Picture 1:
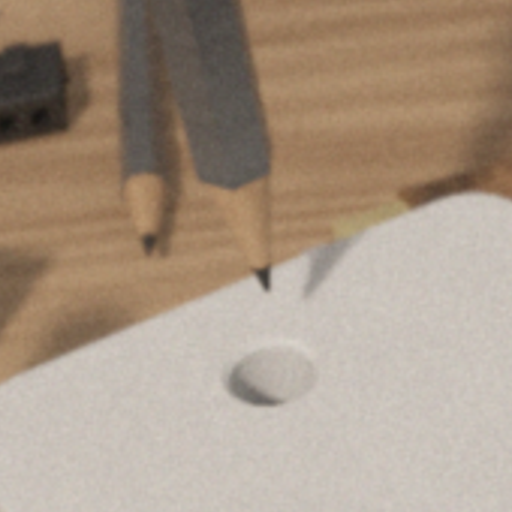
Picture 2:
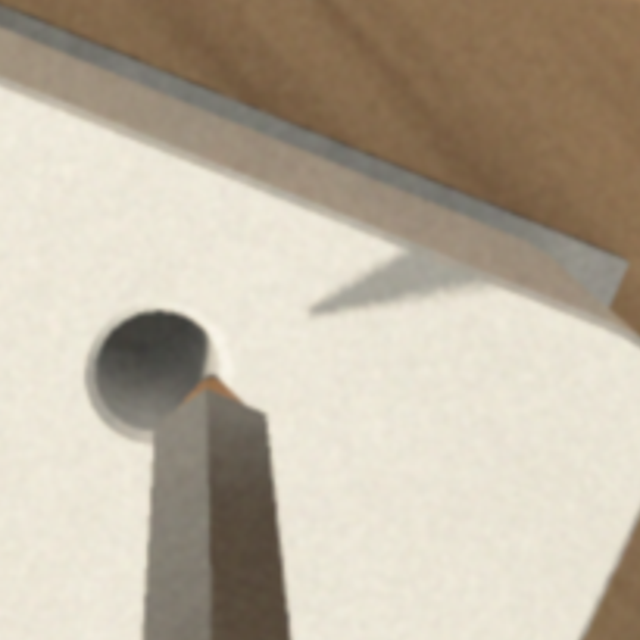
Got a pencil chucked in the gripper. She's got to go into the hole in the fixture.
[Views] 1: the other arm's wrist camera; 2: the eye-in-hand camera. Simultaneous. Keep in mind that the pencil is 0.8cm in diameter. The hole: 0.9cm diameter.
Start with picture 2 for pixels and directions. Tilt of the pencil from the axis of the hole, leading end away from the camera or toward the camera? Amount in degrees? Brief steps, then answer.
If it were straight, the pencil would be seen about 17° from end-on
It's seen about 15° from end-on
Its tail end leans 17 - 15 = 2° toward the camera, so its leading end points away from the camera
Answer: away, 2 degrees
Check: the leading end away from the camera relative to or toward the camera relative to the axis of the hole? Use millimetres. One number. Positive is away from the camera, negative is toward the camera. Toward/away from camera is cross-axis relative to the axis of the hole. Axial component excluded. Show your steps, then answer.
Picture 2: leading end at [212, 379], hole at [158, 373]
Picture 1: leading end at [267, 289], hole at [271, 370]
Let g be the gap along the axis, d the offset away from picture 2's camera, and s the offset to the right in picture 2
s ≈ 3.4 mm
In picture 2 it looks 1.4 mm out along the axis: 0.28 g + 0.96 d - 0.03 s = 1.4
In picture 1 it looks 8.1 mm out along the axis: 0.74 g - 0.31 d + 0.6 s = 8.1
Solving: g = 7.9 mm, d = -0.7 mm
Answer: -0.7
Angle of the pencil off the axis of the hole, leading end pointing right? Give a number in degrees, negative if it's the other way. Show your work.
Leading end at [212, 379]
30 mm back along its center line: [216, 524]
If it were straight, that would be at [269, 526]
The difference has a component of 49.5 px left
At about 18.1 px/mm, that's 49.5 / 18.1 = 2.7 mm
Its tail end leans asin(2.7 / 30) = 5° that way, so its leading end points right
Answer: 5
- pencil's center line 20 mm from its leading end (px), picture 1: [228, 133]
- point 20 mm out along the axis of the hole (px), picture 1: [246, 214]
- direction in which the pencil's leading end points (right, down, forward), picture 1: [0.05, 0.70, 0.72]
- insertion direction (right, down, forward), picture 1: [-0.01, 0.75, 0.66]
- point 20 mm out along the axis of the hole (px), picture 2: [185, 459]
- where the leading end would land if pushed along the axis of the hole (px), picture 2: [200, 349]
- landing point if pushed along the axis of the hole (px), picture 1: [276, 348]
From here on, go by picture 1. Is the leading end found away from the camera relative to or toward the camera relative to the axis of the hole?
away
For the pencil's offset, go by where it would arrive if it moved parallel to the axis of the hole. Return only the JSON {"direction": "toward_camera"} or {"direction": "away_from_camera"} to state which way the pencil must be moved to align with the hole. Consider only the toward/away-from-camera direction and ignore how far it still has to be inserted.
{"direction": "toward_camera"}
